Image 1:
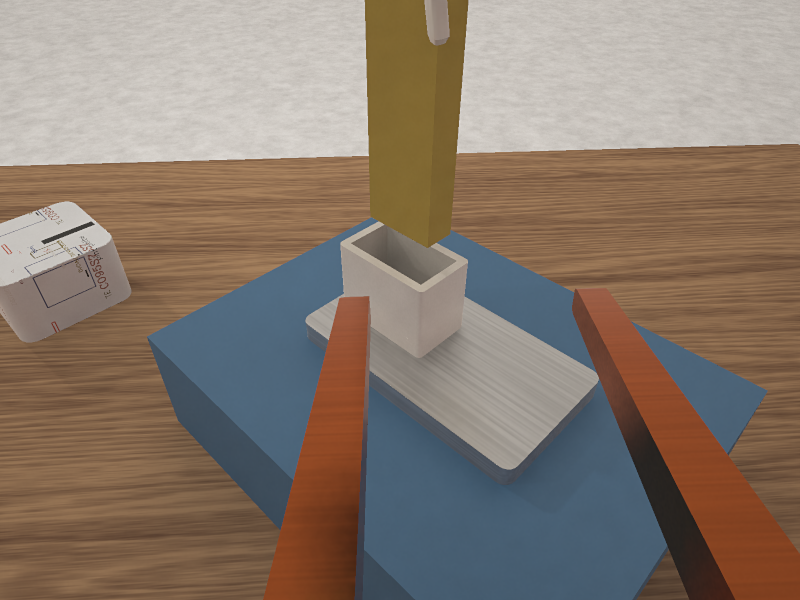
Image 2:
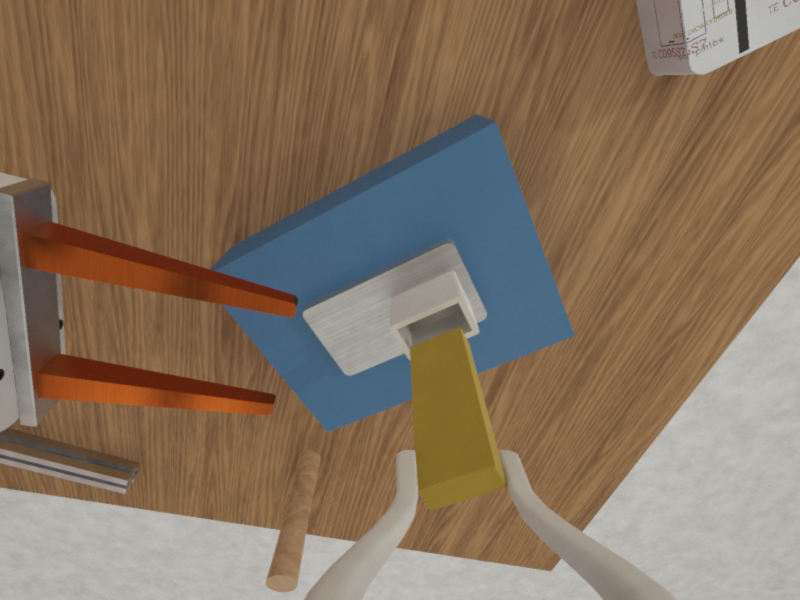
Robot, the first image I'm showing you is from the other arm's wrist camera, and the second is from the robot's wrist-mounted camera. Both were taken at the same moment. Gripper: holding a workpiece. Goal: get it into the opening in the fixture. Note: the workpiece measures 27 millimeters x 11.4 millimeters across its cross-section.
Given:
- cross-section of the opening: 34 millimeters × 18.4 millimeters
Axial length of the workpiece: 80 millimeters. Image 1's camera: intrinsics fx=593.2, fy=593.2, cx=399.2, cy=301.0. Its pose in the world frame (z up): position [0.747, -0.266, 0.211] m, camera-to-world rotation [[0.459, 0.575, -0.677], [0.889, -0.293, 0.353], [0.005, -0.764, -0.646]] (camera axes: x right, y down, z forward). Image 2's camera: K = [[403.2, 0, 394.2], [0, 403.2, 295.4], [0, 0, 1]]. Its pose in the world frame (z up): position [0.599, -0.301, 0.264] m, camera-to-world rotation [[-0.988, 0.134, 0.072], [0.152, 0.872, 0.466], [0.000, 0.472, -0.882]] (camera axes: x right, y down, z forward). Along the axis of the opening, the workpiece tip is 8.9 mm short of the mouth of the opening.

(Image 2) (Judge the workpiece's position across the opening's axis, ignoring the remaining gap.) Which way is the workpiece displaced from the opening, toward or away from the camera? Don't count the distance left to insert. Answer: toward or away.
away
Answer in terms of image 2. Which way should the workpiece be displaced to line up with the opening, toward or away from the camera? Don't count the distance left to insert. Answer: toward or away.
toward
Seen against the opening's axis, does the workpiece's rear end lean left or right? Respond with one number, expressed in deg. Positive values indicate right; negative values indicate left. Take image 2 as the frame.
-0.4
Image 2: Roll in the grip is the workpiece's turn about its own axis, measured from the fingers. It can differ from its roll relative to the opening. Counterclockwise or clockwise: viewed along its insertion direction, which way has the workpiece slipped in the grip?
It has slipped counterclockwise in the grip.
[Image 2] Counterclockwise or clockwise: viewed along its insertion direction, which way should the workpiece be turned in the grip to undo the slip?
It should be turned clockwise in the grip.
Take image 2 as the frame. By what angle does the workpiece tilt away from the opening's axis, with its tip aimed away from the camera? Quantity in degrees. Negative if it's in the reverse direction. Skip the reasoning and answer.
-0.1
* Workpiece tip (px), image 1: [409, 226]
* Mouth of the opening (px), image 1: [402, 251]
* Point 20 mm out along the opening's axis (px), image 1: [403, 202]
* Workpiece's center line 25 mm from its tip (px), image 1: [411, 160]
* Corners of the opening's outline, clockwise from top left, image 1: [350, 243], [387, 223], [457, 260], [420, 284]
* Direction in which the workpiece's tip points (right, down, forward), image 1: [-0.01, 0.76, 0.65]
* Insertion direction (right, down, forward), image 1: [0.00, 0.76, 0.65]
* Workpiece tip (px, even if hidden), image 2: [439, 344]
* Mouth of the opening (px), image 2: [434, 330]
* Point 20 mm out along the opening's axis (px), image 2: [438, 353]
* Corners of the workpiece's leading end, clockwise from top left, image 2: [411, 347], [459, 326], [467, 342], [420, 361]
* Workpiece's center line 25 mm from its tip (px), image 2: [444, 377]
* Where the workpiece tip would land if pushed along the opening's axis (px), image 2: [437, 334]
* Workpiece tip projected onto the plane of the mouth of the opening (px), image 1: [409, 247]
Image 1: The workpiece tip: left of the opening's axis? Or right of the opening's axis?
Right
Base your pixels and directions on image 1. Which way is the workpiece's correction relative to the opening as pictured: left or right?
Left
